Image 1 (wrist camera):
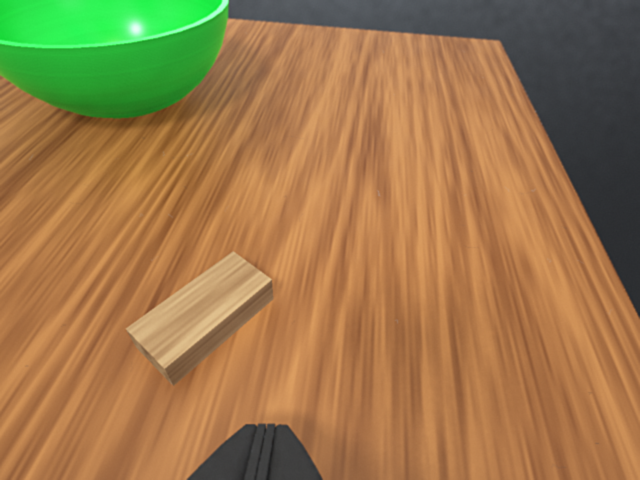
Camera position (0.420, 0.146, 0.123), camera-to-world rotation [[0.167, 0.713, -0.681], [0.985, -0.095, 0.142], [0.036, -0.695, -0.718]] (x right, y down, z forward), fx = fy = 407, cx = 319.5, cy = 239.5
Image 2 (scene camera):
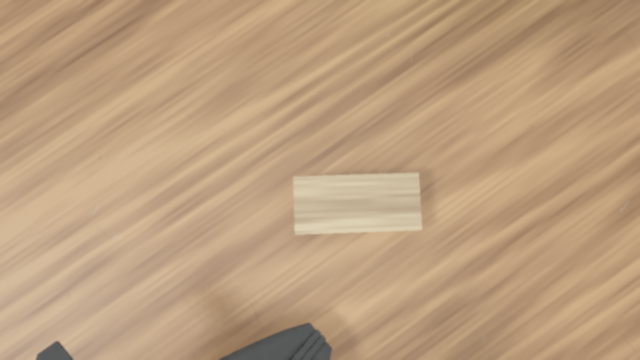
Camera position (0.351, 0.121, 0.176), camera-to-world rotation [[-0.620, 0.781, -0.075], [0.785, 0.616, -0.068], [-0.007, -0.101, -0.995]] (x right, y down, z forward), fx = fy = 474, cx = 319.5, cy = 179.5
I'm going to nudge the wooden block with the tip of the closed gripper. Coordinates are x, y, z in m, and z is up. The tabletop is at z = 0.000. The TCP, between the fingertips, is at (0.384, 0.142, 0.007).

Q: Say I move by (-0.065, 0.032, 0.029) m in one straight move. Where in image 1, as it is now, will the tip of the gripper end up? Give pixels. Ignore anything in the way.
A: (342, 199)

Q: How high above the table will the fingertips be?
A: 0.035 m

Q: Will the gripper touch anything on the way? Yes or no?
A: No

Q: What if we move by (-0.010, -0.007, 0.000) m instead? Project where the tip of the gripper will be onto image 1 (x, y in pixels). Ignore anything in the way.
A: (238, 418)

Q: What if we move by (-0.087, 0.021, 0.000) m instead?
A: (300, 220)
